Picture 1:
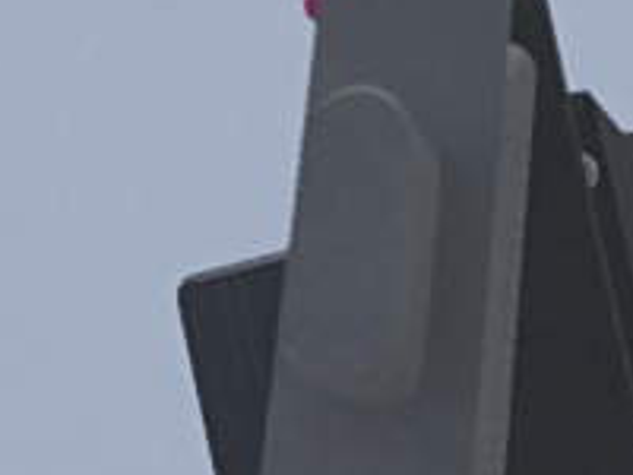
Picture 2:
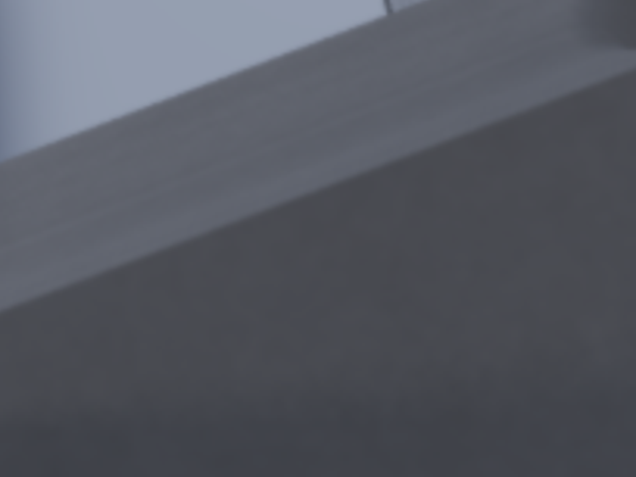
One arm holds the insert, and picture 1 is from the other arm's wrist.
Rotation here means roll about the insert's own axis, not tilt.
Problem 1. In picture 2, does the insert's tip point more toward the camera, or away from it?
away
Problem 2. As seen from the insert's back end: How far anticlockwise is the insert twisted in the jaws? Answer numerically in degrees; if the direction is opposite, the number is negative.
16
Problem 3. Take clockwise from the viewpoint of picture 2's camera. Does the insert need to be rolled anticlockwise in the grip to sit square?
no
